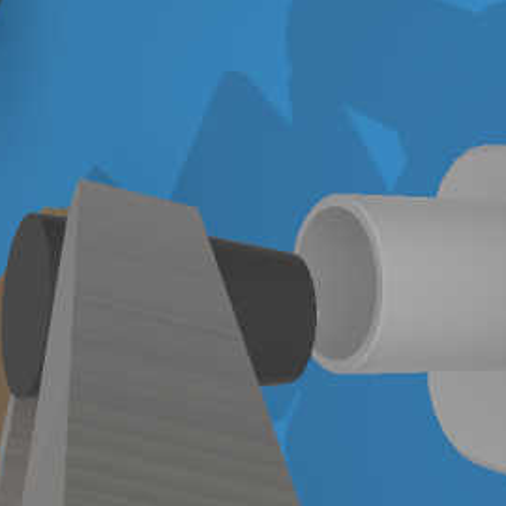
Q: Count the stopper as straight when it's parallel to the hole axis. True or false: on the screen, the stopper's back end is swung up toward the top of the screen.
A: True
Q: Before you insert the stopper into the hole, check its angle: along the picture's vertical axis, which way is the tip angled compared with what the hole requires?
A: Down
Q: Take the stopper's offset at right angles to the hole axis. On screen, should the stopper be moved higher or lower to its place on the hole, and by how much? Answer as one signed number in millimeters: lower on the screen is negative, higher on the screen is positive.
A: +3.8 mm
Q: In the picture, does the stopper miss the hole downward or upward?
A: It misses downward in the picture.
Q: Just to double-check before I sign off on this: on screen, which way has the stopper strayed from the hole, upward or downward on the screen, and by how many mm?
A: Downward, 3.8 mm
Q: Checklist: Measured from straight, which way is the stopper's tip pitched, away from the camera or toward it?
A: The tip is pitched 4.9° toward the camera.
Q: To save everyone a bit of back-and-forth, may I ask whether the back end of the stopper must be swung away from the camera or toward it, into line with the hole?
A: Toward
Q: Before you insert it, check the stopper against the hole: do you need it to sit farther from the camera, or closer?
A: Farther
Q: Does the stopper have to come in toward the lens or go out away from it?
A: out
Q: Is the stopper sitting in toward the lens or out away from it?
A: in
